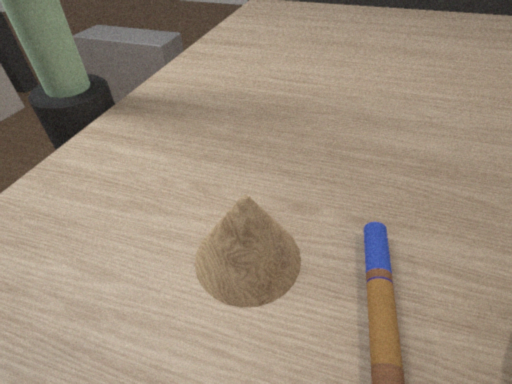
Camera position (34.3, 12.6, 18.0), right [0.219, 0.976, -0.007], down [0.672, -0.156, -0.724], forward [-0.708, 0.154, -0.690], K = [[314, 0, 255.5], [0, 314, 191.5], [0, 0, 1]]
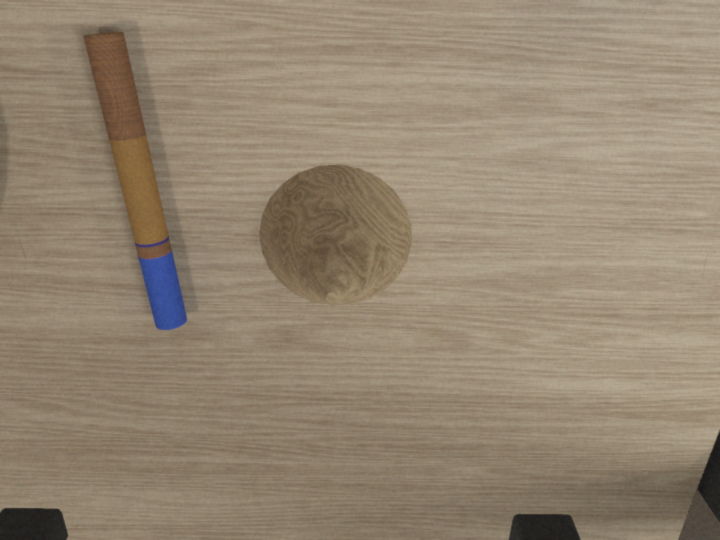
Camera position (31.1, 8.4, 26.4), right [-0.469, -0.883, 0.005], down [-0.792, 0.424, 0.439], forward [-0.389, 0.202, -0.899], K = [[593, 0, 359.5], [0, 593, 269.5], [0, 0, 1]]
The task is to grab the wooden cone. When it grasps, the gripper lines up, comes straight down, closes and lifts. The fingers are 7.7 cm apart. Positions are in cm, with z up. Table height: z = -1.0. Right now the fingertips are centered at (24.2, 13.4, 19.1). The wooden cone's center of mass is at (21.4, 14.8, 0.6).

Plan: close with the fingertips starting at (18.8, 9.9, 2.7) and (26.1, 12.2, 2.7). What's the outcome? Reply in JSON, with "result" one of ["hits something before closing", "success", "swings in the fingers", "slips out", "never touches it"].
{"result": "never touches it"}
